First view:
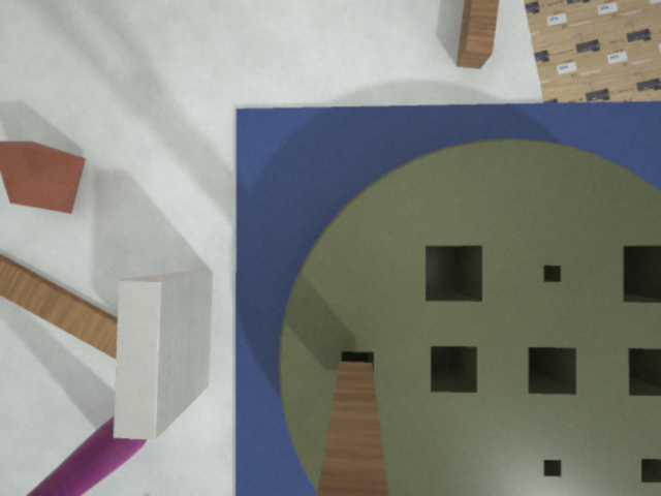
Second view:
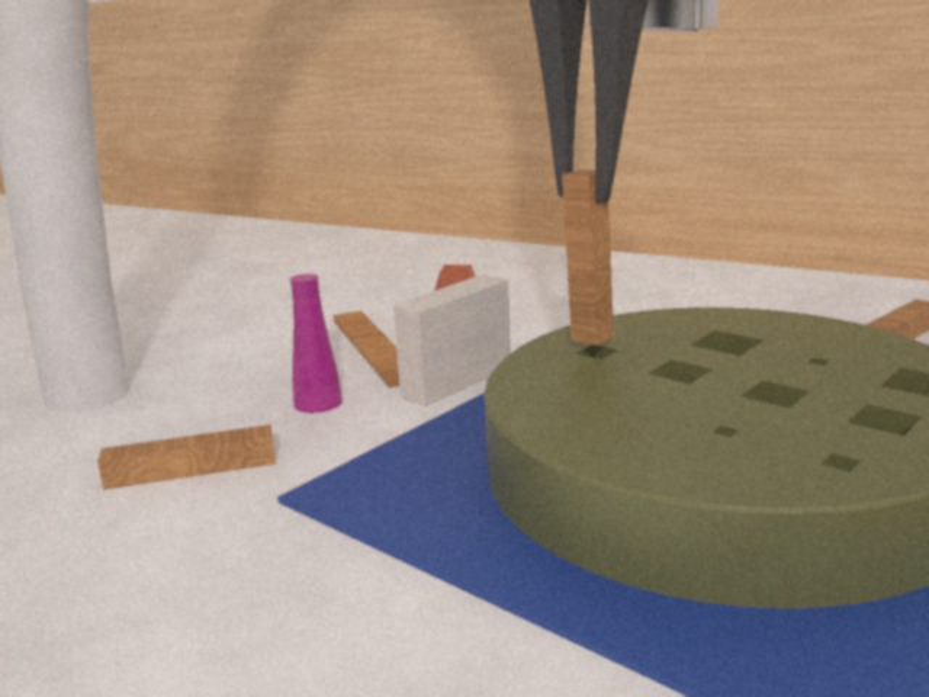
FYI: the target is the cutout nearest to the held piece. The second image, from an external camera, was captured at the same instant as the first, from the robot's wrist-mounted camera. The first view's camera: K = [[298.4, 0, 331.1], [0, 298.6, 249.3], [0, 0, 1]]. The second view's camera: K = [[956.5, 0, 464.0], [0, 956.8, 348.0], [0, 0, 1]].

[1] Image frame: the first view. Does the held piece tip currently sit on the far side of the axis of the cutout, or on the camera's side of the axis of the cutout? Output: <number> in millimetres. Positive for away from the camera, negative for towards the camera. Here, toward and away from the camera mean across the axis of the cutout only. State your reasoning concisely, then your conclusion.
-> The first view: leading end at [355, 378], cutout at [357, 367]
The second view: leading end at [592, 338], cutout at [597, 351]
Let g be the gap along the axis, d the offset away from the first view's camera, and s the offset to the right in the first view
s ≈ -1.7 mm
In the first view it looks 4.8 mm out along the axis: 0.37 g + 0.93 d + 0.01 s = 4.8
In the second view it looks 7.1 mm out along the axis: 0.93 g - 0.32 d - 0.16 s = 7.1
Solving: g = 8.0 mm, d = 2.0 mm
Answer: 2.0

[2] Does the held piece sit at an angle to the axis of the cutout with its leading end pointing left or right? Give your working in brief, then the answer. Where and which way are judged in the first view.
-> Leading end at [355, 378]
50 mm back along its center line: [354, 441]
If it were straight, that would be at [362, 442]
The difference has a component of 7.6 px left
At about 2.97 px/mm, that's 7.6 / 2.97 = 2.6 mm
Its tail end leans asin(2.6 / 50) = 3° that way, so its leading end points right
Answer: right

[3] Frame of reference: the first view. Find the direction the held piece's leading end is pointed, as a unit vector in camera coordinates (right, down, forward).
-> [0.09, 0.01, 1.00]

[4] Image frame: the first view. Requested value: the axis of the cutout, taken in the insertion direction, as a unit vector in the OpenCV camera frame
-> [0.04, 0.00, 1.00]

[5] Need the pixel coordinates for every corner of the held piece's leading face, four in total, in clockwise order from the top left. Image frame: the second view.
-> [571, 340], [588, 332], [614, 336], [596, 345]

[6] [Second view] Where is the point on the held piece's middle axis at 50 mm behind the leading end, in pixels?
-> [588, 247]

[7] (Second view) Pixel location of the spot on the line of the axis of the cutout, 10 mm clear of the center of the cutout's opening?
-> [597, 334]

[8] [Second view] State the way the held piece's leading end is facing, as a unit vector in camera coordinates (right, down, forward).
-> [0.09, 0.95, 0.31]

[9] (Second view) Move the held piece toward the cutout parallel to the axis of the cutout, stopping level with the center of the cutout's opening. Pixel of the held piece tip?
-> [592, 352]

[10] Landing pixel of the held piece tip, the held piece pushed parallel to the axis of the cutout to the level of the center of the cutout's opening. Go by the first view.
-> [354, 372]

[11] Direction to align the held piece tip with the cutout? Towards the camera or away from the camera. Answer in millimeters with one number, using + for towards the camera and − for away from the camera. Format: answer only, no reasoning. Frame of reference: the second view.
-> -1.0

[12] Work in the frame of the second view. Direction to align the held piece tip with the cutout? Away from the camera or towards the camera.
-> away
